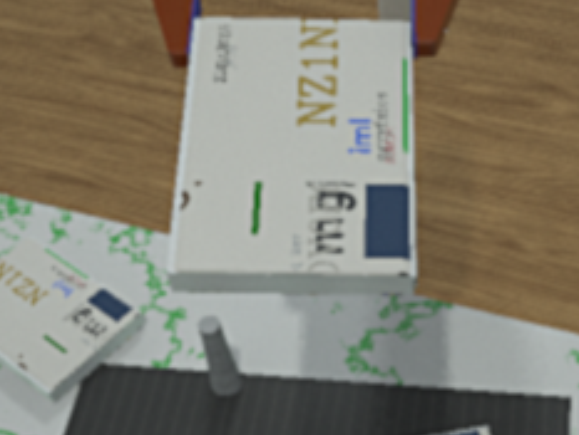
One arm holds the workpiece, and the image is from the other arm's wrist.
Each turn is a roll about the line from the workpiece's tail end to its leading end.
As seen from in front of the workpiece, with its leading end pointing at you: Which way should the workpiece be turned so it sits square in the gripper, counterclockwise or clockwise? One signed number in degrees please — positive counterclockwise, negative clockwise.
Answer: +4.7
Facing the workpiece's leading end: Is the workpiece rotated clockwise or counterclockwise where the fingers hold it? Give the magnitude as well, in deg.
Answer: Clockwise, 4.7°
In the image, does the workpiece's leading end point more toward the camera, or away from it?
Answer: Toward
